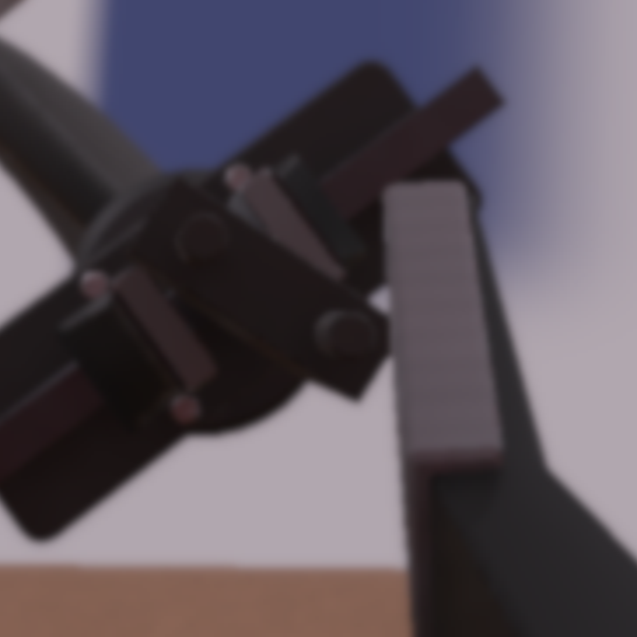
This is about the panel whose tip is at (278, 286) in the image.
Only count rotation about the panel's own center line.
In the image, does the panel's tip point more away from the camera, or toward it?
Toward
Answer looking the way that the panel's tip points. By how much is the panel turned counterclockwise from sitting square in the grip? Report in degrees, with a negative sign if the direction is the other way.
-19.8
